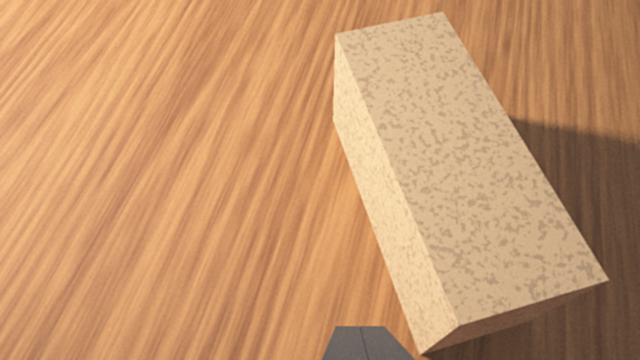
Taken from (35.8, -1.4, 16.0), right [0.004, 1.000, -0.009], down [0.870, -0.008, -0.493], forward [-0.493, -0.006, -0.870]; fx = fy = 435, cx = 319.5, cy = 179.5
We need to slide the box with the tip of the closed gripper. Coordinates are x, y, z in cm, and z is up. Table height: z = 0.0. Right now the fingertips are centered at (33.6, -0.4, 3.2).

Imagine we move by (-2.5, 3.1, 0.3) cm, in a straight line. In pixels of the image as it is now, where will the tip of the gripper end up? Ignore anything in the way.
(458, 247)

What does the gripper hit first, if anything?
The box
